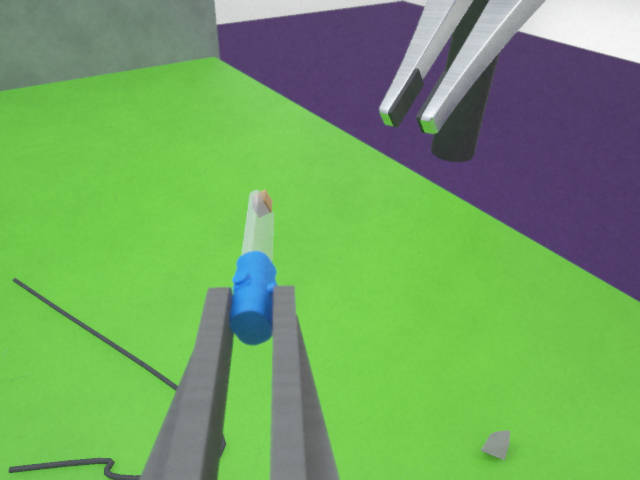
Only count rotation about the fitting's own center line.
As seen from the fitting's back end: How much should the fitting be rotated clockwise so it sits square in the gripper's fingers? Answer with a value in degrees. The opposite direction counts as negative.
27.5
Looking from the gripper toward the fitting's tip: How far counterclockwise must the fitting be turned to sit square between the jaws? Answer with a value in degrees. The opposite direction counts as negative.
-27.5
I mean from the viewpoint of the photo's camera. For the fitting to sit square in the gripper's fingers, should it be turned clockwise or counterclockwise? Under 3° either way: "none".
clockwise
